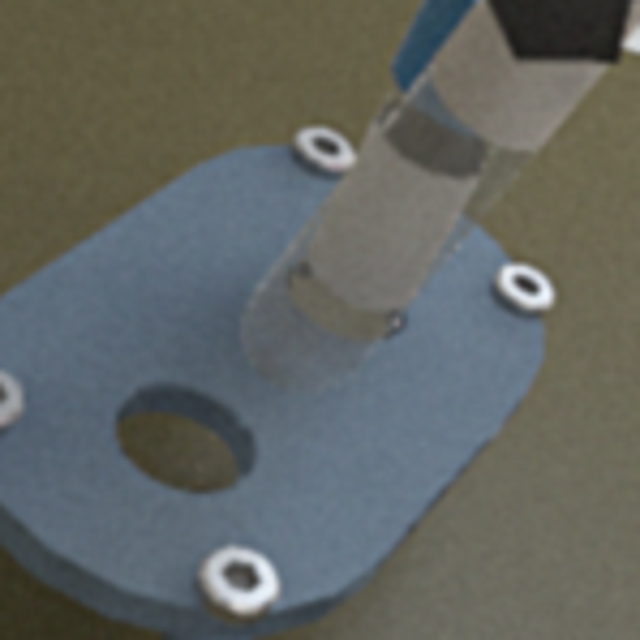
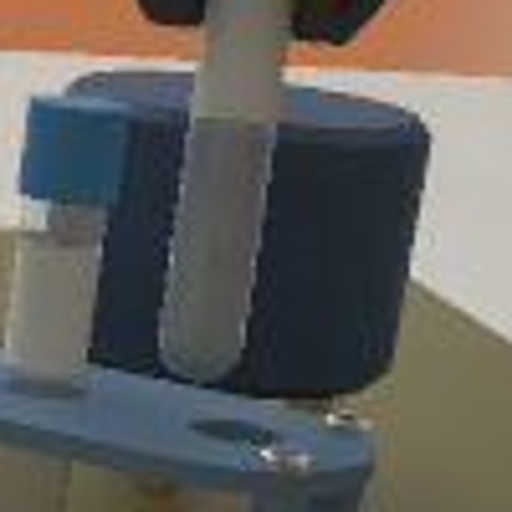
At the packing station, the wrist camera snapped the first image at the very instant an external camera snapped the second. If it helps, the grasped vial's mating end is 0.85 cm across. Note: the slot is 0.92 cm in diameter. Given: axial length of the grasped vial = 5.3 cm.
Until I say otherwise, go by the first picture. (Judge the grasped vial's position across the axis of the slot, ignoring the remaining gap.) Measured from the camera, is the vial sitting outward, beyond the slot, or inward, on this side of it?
Outward
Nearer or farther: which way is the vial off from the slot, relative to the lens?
Farther
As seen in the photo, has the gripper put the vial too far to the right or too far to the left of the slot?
It has put it too far to the right.
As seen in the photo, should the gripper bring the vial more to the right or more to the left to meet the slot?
It should bring it more to the left.
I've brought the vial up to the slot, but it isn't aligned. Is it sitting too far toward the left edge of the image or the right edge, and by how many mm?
The right edge, 3.1 mm
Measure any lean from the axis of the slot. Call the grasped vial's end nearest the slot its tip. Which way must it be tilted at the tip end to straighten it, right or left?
right
